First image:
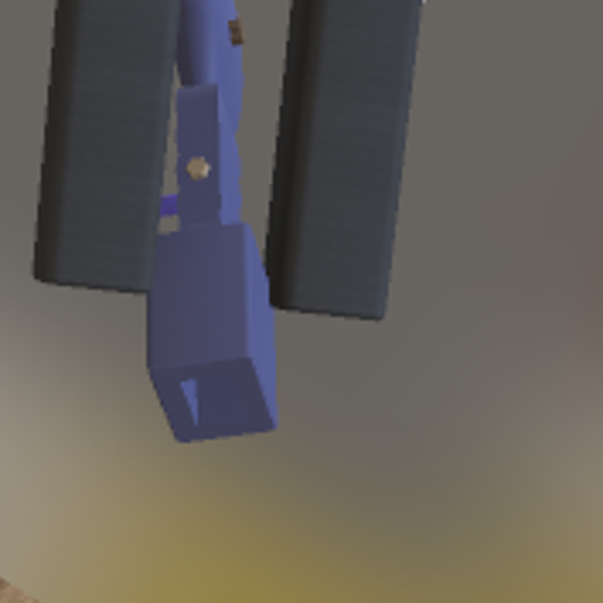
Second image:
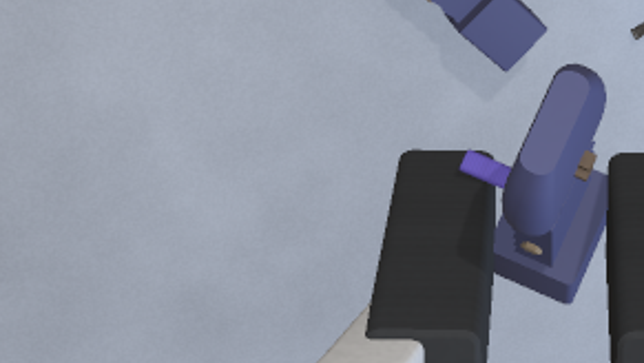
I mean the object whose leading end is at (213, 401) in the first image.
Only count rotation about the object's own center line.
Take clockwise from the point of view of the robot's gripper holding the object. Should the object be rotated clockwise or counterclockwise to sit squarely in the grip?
counterclockwise

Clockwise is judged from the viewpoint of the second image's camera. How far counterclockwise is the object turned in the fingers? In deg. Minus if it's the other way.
-23
